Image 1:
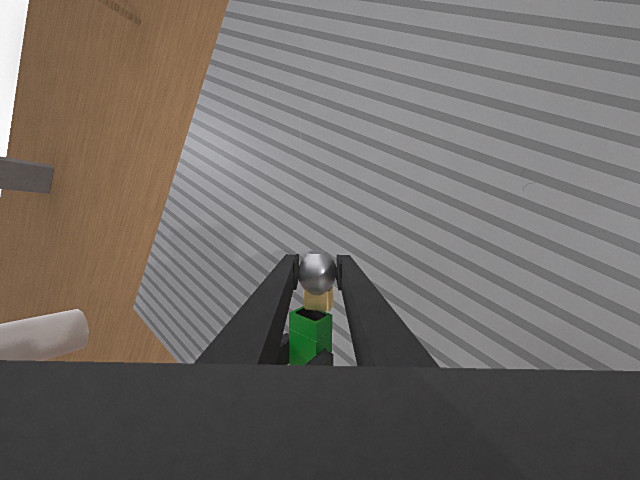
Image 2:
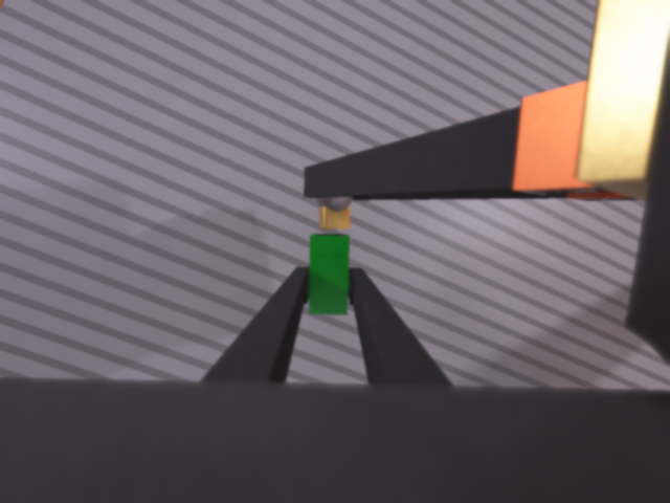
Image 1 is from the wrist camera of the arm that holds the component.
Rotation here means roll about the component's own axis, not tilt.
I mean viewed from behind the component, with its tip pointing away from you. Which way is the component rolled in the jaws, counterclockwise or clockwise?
clockwise
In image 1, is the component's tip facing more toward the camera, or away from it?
away
